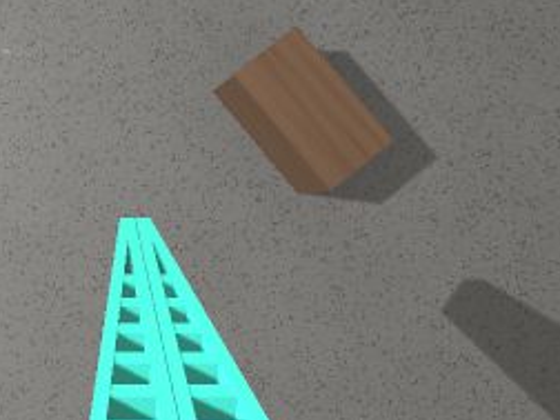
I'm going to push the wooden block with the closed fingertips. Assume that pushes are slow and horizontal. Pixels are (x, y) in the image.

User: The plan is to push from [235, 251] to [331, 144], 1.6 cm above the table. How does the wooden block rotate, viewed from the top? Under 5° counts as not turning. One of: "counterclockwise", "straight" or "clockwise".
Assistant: counterclockwise
